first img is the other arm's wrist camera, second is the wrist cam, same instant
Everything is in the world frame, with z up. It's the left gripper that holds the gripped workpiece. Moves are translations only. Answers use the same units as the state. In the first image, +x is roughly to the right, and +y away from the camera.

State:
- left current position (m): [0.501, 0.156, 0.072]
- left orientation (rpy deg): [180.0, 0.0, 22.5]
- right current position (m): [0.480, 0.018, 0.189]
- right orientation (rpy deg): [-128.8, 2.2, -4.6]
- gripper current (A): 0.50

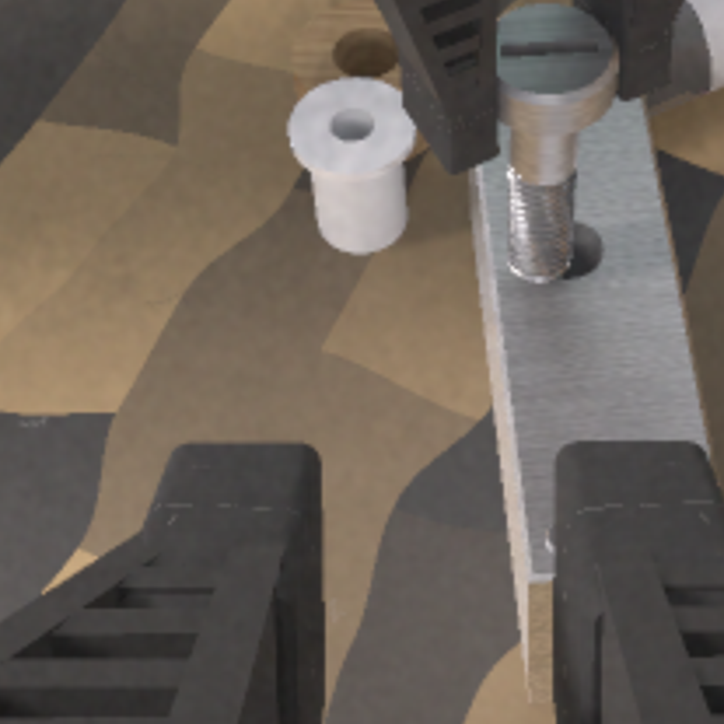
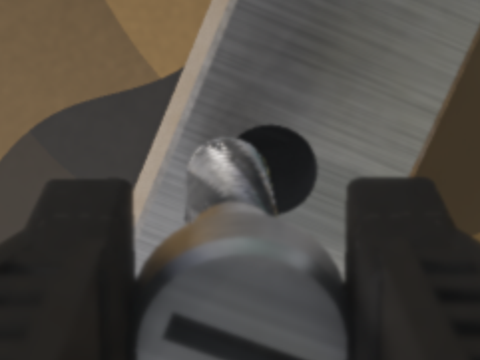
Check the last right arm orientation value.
[-128.8, 2.2, -4.6]
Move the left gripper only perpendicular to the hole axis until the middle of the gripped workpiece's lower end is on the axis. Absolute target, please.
[0.506, 0.158, 0.072]
